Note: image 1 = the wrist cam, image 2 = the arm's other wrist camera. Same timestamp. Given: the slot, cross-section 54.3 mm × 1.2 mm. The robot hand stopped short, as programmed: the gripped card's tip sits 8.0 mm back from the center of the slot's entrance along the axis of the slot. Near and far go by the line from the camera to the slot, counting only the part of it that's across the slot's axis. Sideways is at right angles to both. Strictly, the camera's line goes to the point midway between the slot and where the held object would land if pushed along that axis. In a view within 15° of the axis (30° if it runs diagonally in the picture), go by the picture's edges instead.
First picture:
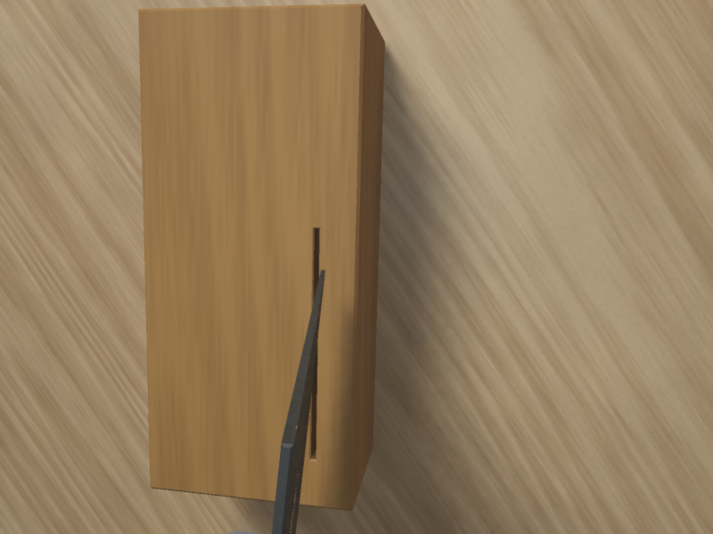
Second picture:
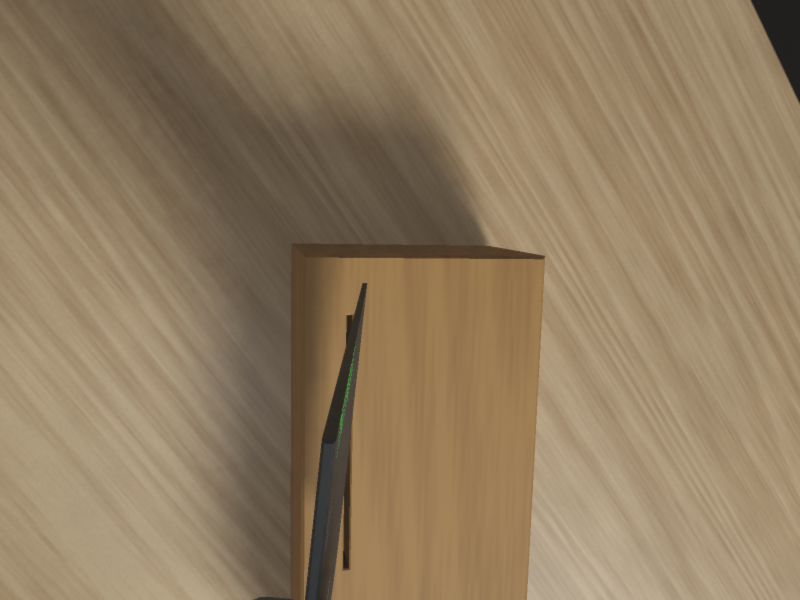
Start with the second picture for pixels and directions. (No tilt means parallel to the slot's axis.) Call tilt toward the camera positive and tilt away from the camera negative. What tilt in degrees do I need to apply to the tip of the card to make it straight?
+4.3°

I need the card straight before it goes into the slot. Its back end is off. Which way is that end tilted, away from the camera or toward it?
Toward the camera.

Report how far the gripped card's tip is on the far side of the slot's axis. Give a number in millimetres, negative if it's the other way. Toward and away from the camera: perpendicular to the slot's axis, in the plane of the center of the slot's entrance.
-7.5

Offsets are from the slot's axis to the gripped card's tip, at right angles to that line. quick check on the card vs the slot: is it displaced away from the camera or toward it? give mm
toward the camera, 7.5 mm

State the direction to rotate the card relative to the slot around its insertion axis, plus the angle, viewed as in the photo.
counterclockwise, 5.3°

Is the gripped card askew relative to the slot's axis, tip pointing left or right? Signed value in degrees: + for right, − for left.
10.2

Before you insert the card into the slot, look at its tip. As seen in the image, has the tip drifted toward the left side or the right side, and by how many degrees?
The right side, 10.2 degrees
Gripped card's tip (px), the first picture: (309, 392)
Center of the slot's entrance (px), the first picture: (314, 347)
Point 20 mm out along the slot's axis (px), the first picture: (291, 374)
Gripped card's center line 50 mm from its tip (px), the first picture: (290, 518)
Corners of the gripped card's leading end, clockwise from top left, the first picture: (320, 276), (324, 276), (299, 502), (295, 501)
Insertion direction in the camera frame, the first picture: [0.17, -0.13, 0.98]
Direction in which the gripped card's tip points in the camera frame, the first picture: [-0.02, -0.14, 0.99]
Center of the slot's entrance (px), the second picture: (347, 445)
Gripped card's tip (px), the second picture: (349, 421)
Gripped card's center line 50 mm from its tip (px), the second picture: (329, 552)
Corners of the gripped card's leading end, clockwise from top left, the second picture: (361, 289), (366, 290), (338, 545), (333, 545)
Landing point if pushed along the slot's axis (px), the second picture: (344, 409)
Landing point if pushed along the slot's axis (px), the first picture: (318, 380)
